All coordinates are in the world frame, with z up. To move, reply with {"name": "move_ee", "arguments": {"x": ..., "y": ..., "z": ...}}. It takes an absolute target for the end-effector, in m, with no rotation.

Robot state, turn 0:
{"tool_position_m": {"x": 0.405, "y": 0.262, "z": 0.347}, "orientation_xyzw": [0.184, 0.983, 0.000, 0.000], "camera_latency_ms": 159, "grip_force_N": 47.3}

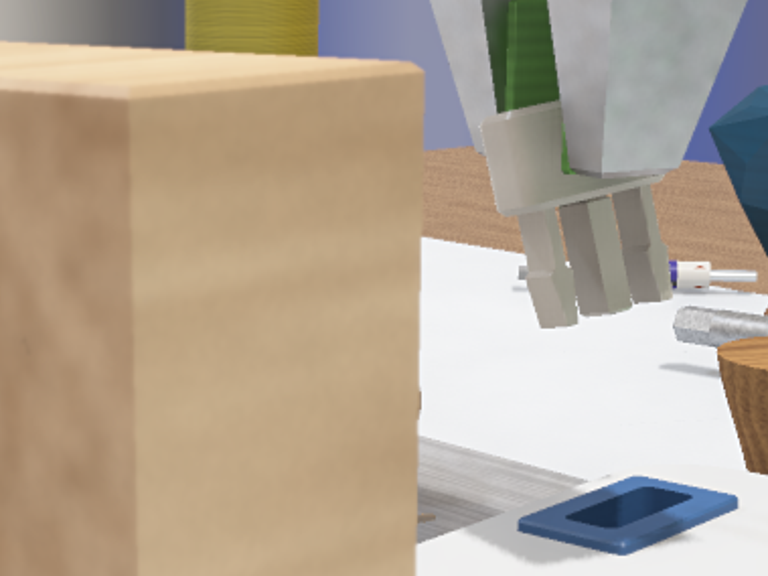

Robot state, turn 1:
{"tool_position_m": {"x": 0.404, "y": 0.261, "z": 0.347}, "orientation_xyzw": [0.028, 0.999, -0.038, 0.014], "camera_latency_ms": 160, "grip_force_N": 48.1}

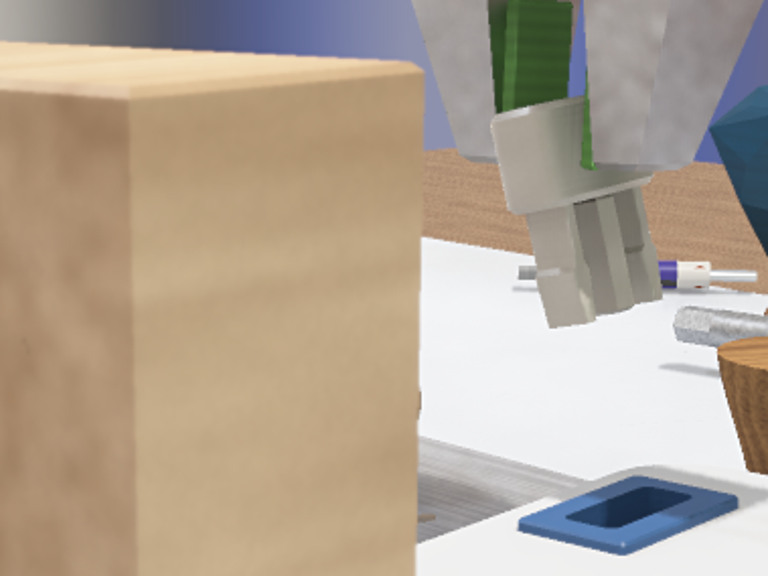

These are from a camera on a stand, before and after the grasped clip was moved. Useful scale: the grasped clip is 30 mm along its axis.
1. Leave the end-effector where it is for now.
{"name": "move_ee", "arguments": {"x": 0.404, "y": 0.261, "z": 0.347}}
